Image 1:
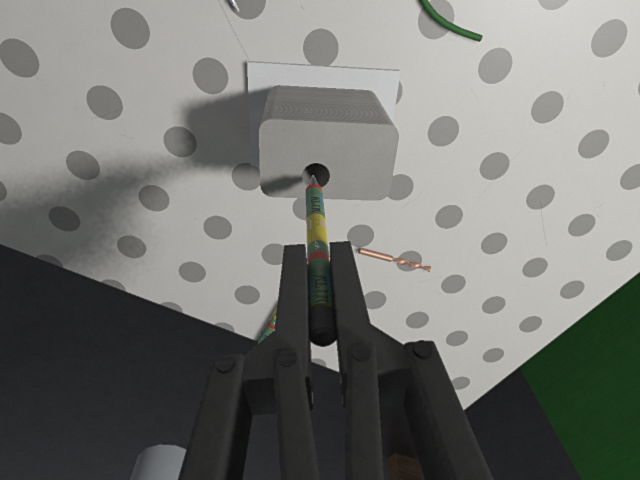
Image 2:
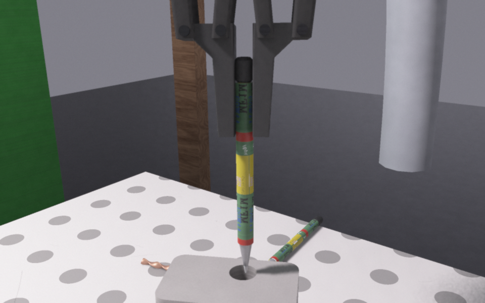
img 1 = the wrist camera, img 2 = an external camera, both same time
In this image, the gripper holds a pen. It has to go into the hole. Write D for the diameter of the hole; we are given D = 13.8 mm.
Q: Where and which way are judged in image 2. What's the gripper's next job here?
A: It's lined up and straight, so guide it straight in.
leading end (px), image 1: (312, 175)
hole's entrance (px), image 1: (315, 176)
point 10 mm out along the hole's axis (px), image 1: (316, 185)
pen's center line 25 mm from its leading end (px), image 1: (314, 200)
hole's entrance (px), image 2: (243, 272)
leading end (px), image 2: (245, 272)
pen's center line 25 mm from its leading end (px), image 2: (245, 227)
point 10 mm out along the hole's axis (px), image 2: (242, 254)
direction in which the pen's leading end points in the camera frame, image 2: [0.01, 0.95, 0.31]
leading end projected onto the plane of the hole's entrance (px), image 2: (245, 272)
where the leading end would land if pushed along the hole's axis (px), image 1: (312, 175)
